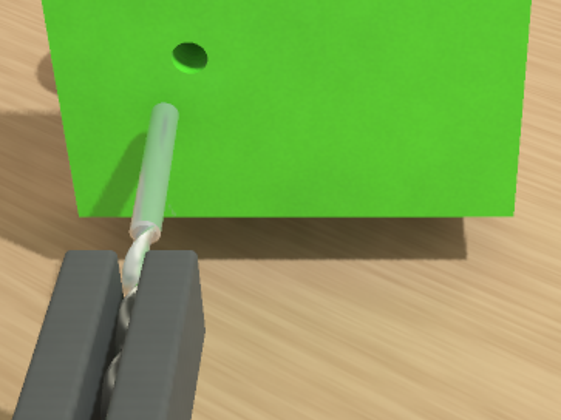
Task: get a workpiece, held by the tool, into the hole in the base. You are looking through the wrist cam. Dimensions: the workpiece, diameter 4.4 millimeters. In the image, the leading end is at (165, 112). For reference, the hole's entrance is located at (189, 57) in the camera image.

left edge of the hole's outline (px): (171, 53)
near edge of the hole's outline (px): (193, 42)
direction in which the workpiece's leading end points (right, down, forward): [-0.04, -0.61, 0.79]
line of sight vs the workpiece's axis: 35°
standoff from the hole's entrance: 2.5 mm
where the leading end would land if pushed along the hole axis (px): (167, 104)

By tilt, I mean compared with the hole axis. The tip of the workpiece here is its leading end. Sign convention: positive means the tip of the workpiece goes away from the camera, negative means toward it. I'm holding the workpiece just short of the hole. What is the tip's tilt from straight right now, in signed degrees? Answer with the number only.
-2

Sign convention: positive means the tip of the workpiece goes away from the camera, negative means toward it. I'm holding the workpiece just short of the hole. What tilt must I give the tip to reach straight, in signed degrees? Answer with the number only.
2

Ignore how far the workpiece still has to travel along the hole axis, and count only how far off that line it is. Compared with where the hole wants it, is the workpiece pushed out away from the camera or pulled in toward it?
Pushed out

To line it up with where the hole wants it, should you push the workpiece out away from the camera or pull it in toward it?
Pull in

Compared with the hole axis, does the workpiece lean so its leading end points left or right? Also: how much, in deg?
3° left

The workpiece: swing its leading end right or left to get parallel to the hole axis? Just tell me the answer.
right
